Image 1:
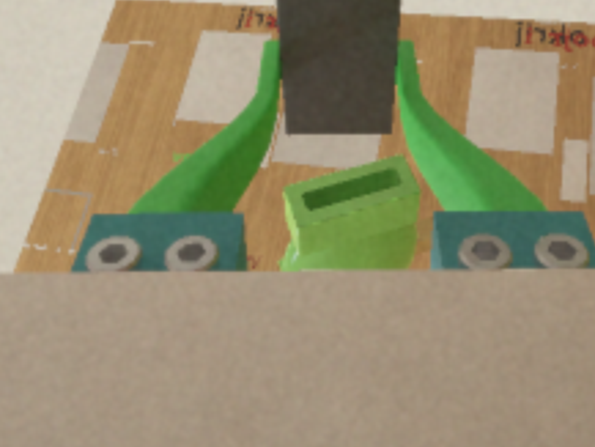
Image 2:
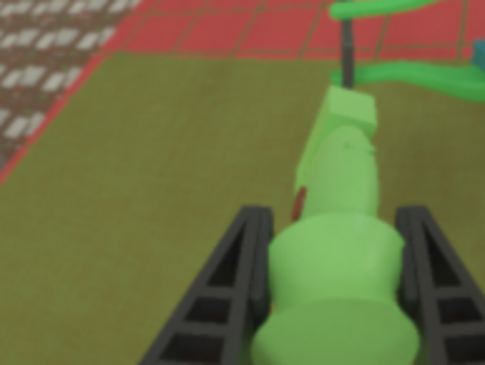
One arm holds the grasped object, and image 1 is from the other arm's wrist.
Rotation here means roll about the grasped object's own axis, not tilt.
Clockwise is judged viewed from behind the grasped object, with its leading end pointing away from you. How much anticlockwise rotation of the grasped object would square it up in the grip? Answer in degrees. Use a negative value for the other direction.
+18
